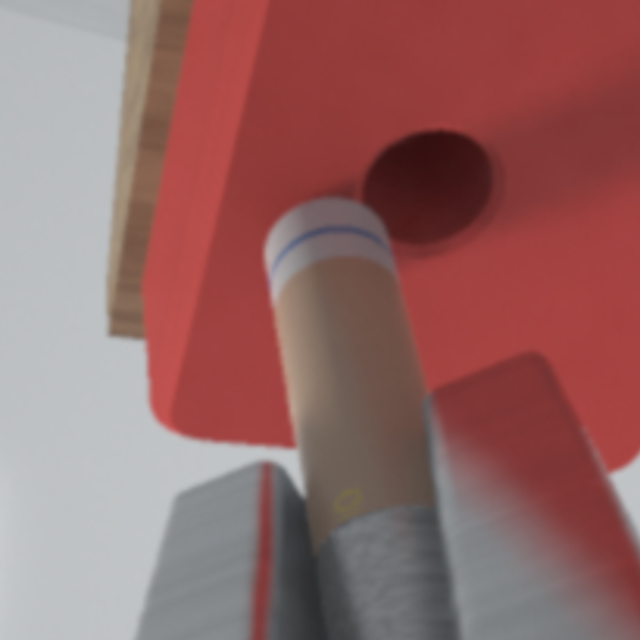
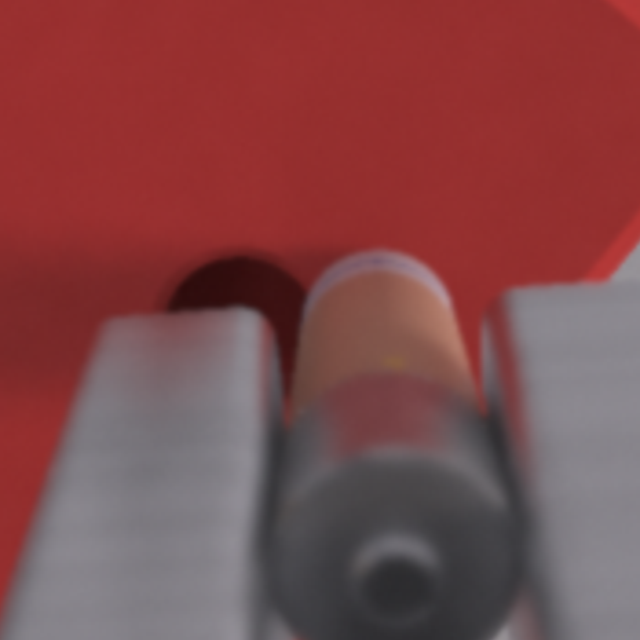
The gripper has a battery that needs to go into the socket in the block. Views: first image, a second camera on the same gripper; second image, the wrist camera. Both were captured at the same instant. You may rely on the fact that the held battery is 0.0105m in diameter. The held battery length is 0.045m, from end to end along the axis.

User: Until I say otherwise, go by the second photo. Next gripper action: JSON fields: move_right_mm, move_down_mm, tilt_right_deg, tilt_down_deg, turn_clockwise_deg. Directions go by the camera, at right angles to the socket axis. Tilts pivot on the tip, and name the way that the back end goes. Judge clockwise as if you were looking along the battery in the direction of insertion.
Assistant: {"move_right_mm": -9.7, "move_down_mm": 1.0, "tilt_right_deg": 0, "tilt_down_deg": 0, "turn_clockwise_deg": 0}
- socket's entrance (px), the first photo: (430, 196)
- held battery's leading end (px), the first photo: (326, 247)
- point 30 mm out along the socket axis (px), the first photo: (518, 477)
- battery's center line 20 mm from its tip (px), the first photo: (364, 423)
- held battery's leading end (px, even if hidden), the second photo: (377, 324)
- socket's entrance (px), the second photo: (240, 337)
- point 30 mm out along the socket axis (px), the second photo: (195, 480)
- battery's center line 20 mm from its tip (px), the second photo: (383, 405)
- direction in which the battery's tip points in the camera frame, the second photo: [-0.03, -0.34, 0.94]
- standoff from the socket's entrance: 0.2 mm
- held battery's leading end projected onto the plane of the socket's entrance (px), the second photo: (377, 323)
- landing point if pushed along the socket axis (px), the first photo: (326, 246)
